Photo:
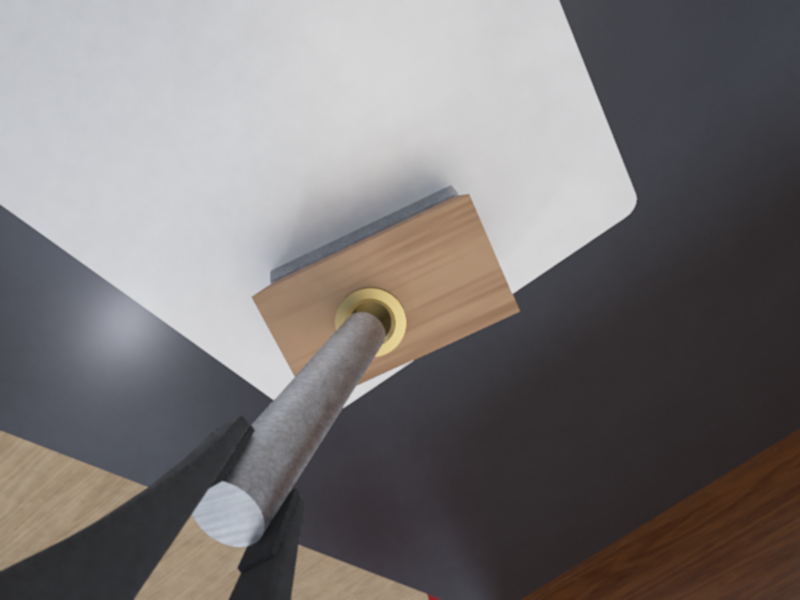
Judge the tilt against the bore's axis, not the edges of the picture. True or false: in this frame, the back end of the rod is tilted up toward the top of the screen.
False

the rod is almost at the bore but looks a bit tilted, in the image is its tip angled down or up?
its tip is angled up.

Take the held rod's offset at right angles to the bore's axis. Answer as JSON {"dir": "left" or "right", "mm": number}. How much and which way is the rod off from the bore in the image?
{"dir": "left", "mm": 2.0}

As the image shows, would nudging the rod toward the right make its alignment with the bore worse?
No

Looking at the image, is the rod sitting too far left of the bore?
Yes

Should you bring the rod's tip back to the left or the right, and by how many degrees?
The left, 14.9°

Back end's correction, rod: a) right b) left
a
